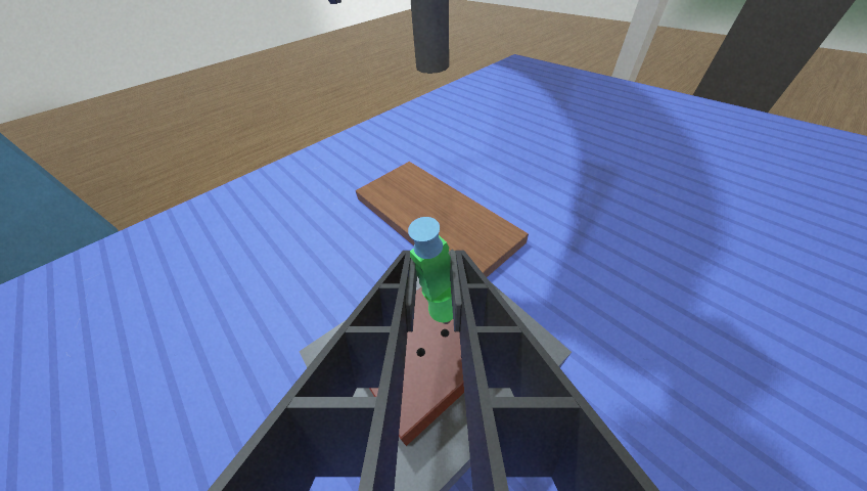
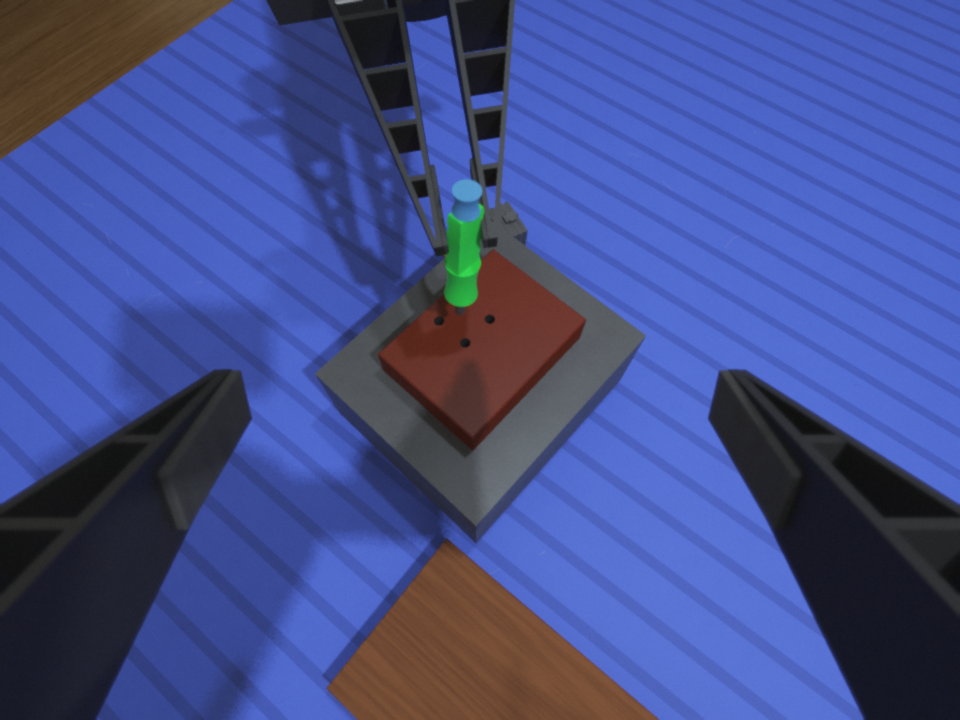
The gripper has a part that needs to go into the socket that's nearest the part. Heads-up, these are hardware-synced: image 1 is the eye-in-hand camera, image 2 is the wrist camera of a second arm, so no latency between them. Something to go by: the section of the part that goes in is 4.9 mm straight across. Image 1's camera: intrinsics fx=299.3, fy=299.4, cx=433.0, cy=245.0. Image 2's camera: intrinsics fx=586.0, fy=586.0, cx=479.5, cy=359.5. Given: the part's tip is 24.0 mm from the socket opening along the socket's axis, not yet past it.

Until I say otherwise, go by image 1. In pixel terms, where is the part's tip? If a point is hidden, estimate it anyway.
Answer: (446, 319)

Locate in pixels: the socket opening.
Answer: (444, 333)

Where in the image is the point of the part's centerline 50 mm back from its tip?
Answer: (433, 266)

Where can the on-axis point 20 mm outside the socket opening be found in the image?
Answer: (443, 316)

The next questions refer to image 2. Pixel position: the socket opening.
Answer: (465, 342)

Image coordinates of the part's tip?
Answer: (459, 310)

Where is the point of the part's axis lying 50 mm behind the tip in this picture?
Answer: (464, 234)

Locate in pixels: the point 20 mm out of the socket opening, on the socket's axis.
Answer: (464, 323)

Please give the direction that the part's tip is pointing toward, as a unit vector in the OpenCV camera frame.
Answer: [-0.06, 0.49, 0.87]

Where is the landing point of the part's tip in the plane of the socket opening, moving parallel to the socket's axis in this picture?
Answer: (461, 335)

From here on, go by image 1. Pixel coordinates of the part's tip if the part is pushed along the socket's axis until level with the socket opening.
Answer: (447, 339)

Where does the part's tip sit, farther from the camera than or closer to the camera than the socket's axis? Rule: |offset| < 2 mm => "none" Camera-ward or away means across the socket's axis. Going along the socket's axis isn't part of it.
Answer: Closer

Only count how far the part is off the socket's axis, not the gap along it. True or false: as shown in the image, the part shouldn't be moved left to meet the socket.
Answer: False

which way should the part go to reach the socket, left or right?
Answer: left

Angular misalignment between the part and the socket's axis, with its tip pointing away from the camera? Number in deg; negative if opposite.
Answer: 4.0

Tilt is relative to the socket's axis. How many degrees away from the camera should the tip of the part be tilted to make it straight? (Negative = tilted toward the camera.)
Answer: -4.0°

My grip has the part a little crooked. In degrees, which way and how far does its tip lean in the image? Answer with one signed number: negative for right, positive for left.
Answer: -4.2°
